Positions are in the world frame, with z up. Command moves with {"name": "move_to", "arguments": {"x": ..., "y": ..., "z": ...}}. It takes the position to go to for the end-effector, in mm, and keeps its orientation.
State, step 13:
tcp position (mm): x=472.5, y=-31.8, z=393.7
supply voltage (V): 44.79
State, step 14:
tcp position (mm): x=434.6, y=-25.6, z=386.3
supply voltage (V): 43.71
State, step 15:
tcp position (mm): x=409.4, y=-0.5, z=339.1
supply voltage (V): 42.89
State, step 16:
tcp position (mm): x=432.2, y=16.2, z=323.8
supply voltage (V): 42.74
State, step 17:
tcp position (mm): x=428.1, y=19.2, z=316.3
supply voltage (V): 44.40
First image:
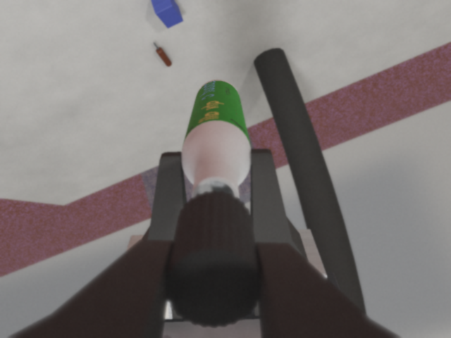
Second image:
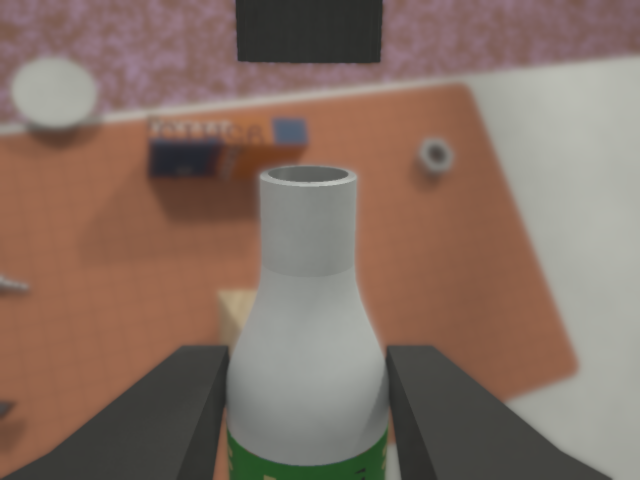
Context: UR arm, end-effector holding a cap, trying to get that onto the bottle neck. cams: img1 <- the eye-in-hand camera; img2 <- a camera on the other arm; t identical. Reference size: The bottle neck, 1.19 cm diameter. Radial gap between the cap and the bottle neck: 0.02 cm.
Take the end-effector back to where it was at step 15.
{"name": "move_to", "arguments": {"x": 409.4, "y": -0.5, "z": 339.1}}
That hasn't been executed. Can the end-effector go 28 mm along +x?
{"name": "move_to", "arguments": {"x": 456.1, "y": 19.2, "z": 316.3}}
